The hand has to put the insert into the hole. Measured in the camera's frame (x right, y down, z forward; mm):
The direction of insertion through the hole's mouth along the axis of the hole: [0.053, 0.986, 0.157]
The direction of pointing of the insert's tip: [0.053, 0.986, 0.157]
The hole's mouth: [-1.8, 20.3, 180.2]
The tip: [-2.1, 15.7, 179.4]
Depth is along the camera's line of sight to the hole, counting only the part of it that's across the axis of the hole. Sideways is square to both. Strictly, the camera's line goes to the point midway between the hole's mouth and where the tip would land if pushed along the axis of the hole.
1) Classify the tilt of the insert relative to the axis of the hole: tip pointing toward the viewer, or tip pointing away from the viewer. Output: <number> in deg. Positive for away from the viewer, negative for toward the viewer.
0.0
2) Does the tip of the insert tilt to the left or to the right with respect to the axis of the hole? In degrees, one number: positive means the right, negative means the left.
0.0
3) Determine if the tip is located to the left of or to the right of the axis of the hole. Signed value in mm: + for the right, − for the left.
0.0
